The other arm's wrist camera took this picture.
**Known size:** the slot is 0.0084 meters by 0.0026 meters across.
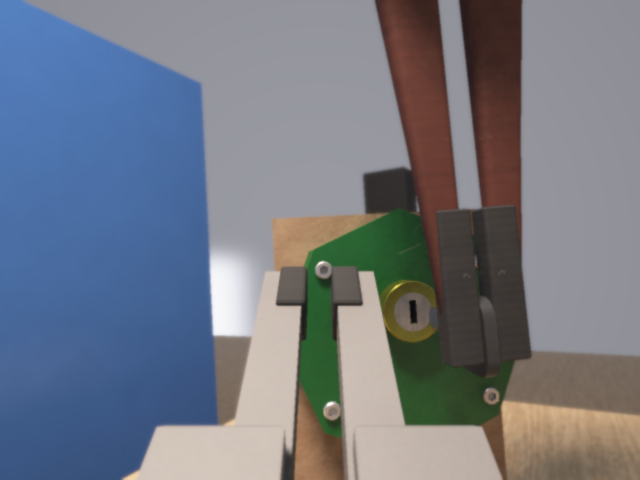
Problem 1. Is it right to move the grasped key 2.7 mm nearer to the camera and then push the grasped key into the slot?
Yes. It's already straight, so go ahead.
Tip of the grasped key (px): (431, 317)
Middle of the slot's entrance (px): (413, 311)
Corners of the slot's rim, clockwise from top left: (408, 300), (415, 299), (417, 323), (410, 323)
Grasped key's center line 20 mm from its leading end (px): (456, 327)
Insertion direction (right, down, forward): [-0.10, 0.05, 0.99]
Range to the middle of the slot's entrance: 15.4 cm
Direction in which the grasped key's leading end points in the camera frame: [-0.08, 0.05, 1.00]
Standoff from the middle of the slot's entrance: 11.2 mm
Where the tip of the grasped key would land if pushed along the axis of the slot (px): (420, 313)
